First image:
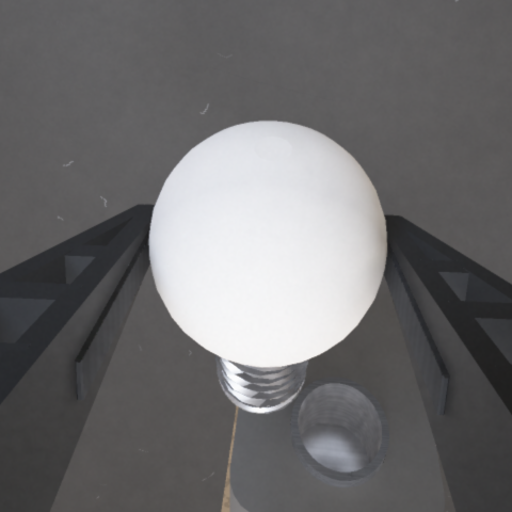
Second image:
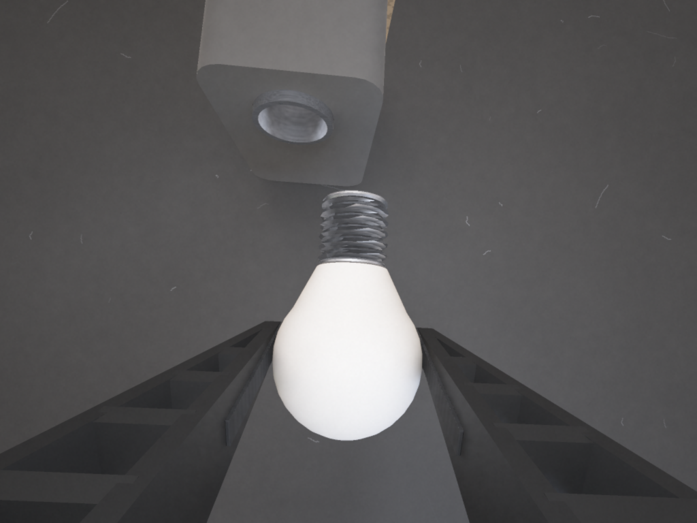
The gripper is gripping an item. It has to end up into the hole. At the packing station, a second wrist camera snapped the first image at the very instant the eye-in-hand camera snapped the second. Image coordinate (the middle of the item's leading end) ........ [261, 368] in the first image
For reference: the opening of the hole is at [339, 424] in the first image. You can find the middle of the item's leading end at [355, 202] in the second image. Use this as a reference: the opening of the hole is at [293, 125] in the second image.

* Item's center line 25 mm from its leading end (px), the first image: [265, 287]
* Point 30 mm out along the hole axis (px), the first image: [359, 337]
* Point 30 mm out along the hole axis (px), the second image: [284, 239]
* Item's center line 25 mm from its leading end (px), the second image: [350, 302]
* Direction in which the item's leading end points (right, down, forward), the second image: [0.05, -0.98, 0.19]
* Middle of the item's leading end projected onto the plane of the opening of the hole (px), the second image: [359, 128]
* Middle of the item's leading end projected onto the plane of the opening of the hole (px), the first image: [258, 422]
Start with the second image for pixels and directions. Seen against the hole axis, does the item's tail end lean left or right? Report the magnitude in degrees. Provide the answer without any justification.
0°
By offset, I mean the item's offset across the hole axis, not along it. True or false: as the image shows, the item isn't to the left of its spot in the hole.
True
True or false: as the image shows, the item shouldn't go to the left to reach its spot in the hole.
False
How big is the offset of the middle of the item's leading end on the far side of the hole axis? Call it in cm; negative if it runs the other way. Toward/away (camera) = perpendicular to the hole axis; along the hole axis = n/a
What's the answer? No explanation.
-0.2
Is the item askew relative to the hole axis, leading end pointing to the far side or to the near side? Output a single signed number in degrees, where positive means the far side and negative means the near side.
4
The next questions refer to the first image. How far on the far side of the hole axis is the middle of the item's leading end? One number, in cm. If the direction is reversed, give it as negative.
-0.3
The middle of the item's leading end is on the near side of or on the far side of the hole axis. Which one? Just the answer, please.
Near side
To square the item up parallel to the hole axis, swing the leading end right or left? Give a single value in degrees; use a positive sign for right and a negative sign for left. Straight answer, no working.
0
